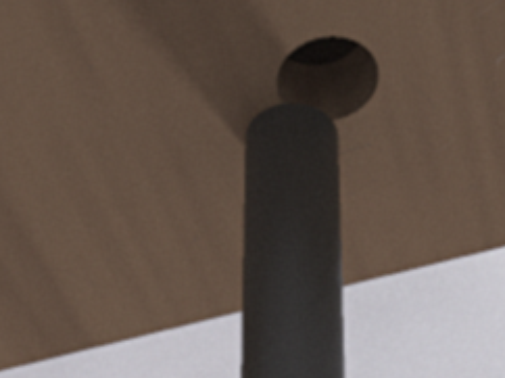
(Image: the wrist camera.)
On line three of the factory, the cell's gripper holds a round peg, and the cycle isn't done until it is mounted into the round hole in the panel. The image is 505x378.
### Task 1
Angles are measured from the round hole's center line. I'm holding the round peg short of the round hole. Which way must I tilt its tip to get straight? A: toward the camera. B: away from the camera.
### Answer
B
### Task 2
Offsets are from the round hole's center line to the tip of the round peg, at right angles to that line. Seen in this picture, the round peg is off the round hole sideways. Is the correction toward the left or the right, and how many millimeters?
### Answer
Toward the right, 3.8 mm
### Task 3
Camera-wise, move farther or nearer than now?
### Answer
Nearer
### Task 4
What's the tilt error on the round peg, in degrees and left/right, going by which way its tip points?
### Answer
5° right
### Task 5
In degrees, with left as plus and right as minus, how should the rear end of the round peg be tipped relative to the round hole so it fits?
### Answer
-5°
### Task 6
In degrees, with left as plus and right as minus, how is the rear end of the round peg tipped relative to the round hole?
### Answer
+5°
